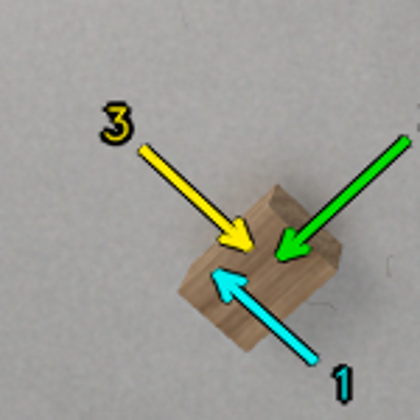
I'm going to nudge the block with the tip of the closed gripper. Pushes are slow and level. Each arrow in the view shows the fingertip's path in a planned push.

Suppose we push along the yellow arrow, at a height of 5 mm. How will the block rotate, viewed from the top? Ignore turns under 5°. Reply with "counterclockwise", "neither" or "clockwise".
neither
